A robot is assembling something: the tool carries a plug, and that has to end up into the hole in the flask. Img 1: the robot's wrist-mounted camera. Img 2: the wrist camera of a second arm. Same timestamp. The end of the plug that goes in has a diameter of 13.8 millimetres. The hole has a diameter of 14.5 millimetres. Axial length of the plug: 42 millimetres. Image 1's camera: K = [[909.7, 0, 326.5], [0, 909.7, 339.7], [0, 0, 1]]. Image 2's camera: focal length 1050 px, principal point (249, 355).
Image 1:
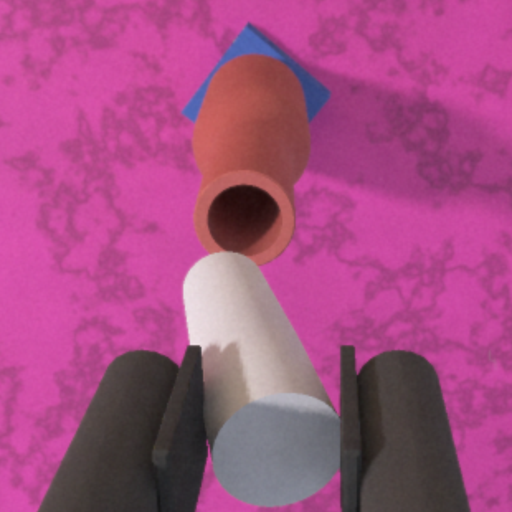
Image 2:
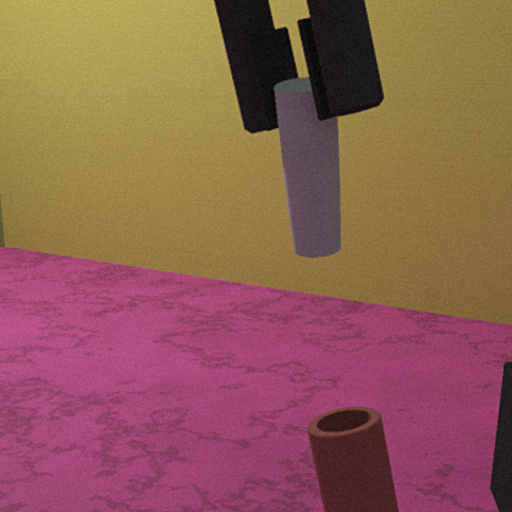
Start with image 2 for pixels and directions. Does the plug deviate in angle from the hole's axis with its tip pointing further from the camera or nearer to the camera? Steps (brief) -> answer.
If it were straight, the plug would be seen about 78° from end-on
It's seen about 69° from end-on
Its rear end leans 78 - 69 = 9° nearer to the camera, so its tip points further from the camera
Final answer: further
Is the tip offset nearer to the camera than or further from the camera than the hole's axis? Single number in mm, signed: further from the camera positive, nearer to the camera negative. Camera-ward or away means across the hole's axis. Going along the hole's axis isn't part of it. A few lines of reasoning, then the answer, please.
Image 2: tip at (317, 248), hole at (343, 420)
Image 1: tip at (224, 289), hole at (244, 220)
Let g be the gap along the axis, d the offset away from image 2's camera, and s the offset to the right in image 2
s ≈ 1.9 mm
In image 2 it looks 43.9 mm out along the axis: 0.93 g + 0.37 d = 43.9
In image 1 it looks -2.0 mm across the axis (right is positive): -0.76 d + 0.65 s = -2.0
Solving: g = 45.5 mm, d = 4.3 mm
Final answer: 4.3
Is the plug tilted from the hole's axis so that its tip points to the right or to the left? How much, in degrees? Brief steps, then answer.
Tip at (317, 248)
30 mm back along its center line: (308, 132)
If it were straight, that would be at (294, 130)
The difference has a component of 13.3 px to the right
At about 4.14 px/mm, that's 13.3 / 4.14 = 3.2 mm
Its rear end leans asin(3.2 / 30) = 6° that way, so its tip points to the left
Final answer: 6° left
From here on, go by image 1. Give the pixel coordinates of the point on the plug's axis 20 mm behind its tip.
(246, 355)
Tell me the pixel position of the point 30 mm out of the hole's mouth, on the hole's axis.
(239, 278)
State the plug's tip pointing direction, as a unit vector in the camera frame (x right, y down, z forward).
[-0.24, -0.46, 0.85]
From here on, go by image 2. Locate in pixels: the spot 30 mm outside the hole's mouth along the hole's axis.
(322, 312)
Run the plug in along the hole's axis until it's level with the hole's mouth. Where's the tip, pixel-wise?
(349, 413)
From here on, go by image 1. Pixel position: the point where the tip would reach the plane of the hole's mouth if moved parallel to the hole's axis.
(236, 198)
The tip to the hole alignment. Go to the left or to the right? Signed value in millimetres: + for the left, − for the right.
-2.1
